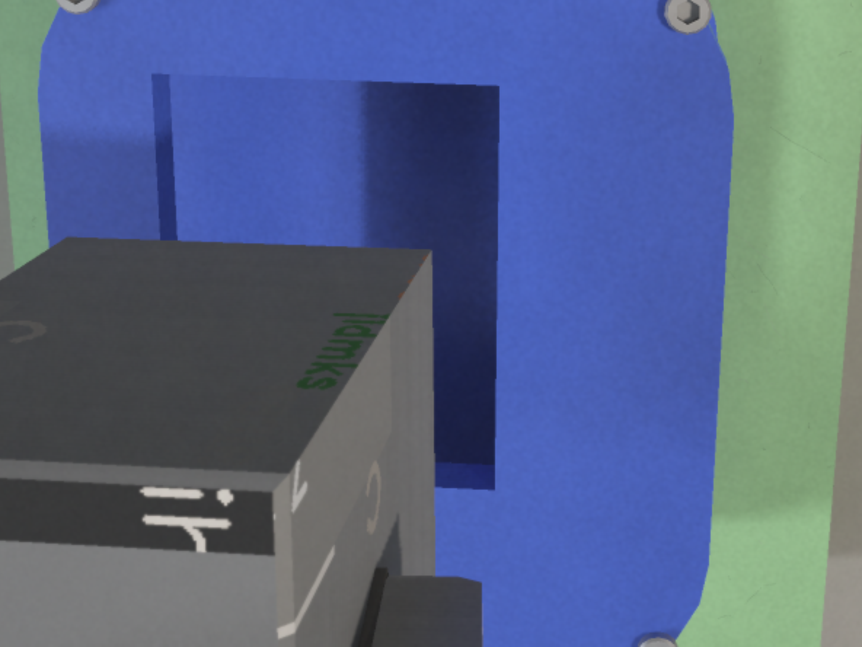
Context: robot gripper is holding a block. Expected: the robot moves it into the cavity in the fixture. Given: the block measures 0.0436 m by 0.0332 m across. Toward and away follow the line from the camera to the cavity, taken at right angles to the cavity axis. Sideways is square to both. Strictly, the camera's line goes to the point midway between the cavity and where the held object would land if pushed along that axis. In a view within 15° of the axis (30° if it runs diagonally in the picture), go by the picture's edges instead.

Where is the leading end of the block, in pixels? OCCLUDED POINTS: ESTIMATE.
(258, 467)

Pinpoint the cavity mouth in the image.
(328, 289)

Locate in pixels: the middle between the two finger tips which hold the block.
(150, 606)

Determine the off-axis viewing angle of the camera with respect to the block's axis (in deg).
30.4°

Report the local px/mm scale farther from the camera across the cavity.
8.2

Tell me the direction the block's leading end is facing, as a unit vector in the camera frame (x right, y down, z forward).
[0.10, -0.20, 0.97]

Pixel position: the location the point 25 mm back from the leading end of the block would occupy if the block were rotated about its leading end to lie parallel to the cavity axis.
(174, 630)

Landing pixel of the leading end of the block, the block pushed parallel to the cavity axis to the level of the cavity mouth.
(329, 332)

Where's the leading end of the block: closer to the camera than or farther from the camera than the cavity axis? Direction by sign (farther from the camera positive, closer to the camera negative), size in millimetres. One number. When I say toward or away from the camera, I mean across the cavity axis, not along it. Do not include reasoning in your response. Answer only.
+4.7

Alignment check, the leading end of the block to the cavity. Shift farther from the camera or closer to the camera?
closer

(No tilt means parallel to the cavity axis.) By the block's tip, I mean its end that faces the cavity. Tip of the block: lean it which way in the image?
Left

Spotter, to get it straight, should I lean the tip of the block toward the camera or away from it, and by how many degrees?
Toward the camera, 1.7°

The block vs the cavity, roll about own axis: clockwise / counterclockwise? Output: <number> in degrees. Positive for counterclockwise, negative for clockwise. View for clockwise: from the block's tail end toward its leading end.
+1.2
